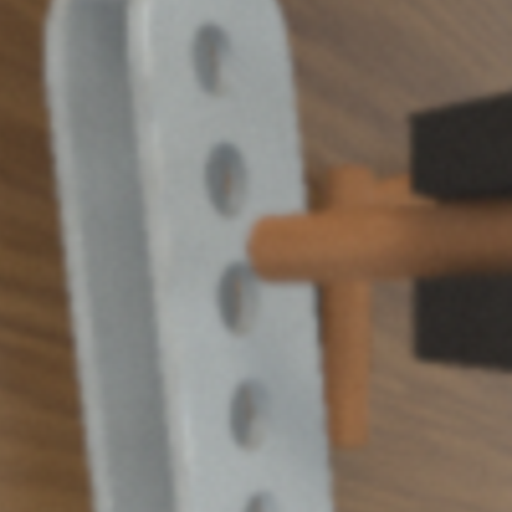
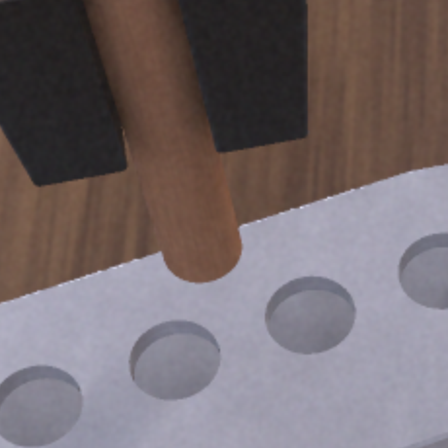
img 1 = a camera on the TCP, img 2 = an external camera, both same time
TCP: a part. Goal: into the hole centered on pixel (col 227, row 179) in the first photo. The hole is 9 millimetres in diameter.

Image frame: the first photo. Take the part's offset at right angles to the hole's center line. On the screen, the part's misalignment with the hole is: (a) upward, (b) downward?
(b) downward

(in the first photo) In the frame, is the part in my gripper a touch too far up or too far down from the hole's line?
down

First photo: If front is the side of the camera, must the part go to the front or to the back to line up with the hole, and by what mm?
To the back, 5.4 mm.
